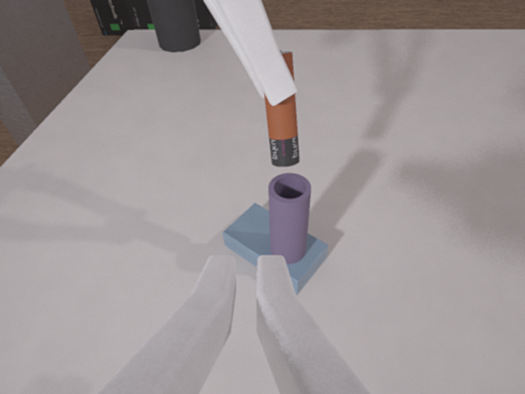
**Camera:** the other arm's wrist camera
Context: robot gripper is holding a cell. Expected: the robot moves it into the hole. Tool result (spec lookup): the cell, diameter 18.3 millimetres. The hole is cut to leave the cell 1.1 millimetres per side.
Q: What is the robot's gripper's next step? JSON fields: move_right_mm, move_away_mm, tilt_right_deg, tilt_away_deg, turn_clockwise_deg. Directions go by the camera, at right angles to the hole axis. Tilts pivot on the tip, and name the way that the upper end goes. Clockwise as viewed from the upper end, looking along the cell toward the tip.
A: {"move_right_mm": 2.8, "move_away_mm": -11.2, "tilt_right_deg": 5, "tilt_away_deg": -21, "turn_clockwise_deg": 0}
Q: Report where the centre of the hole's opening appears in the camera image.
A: [289, 187]
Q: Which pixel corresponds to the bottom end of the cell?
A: [285, 162]
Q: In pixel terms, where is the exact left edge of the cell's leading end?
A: [271, 163]
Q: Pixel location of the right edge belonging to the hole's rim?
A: [305, 187]
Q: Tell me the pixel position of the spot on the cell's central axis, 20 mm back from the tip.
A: [282, 131]
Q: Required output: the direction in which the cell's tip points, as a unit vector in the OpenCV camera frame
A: [0.11, 0.90, 0.43]
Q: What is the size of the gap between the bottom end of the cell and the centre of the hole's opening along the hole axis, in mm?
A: 11.3
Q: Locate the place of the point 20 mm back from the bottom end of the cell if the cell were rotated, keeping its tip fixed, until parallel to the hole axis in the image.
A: [285, 136]
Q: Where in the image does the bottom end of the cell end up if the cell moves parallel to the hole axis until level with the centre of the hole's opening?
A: [285, 175]
